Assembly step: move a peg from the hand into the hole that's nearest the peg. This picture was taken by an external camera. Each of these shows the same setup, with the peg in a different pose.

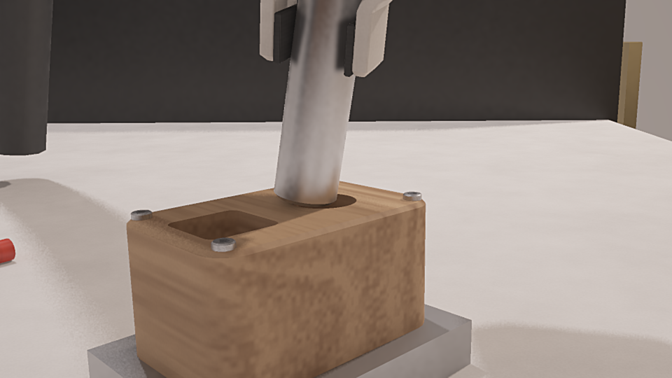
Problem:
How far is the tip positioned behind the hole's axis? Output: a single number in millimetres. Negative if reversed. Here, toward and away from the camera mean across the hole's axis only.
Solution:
-3.0
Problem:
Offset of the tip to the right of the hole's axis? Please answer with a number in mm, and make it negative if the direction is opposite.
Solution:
-5.8
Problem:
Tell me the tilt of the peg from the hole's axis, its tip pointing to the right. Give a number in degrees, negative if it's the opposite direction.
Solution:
-9
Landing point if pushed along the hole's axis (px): (304, 203)

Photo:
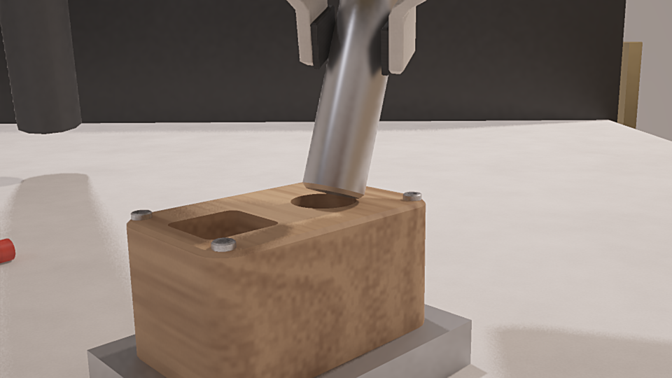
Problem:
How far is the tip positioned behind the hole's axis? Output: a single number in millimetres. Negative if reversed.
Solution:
-3.1
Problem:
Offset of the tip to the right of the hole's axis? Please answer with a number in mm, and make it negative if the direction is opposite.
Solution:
+2.8
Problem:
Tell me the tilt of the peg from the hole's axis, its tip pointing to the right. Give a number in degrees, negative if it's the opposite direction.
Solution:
-13
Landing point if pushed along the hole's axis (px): (332, 202)

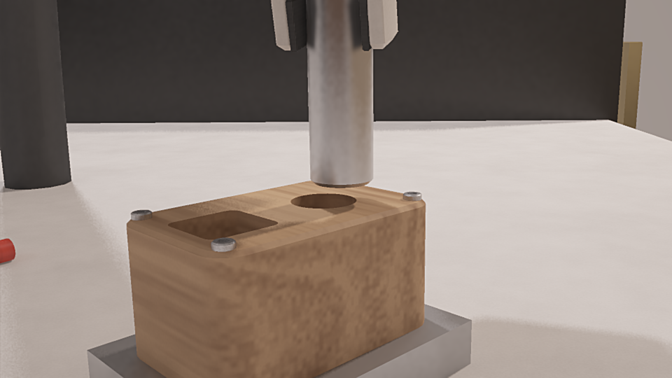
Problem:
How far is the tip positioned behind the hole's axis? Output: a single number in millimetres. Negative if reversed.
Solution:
-2.1
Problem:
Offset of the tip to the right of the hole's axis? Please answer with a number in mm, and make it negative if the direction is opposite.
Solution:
+5.8
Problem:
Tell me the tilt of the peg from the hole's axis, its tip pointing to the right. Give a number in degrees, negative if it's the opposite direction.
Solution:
0
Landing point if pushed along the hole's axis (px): (342, 201)

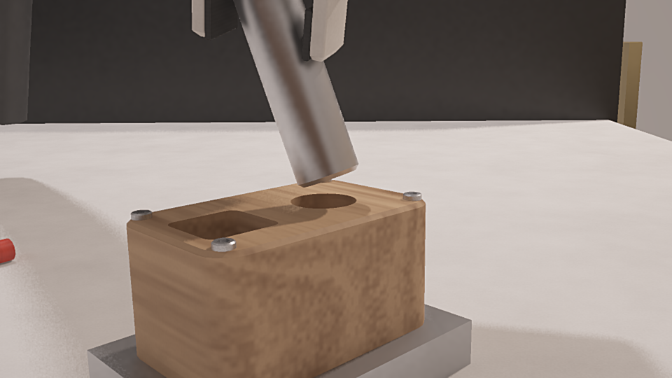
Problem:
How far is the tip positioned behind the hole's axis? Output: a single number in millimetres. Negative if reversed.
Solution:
-6.6
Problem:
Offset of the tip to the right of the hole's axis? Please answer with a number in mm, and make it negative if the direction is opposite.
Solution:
+2.0
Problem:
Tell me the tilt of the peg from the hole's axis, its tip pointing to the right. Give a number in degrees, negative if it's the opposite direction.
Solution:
+18
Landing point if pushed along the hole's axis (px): (330, 205)
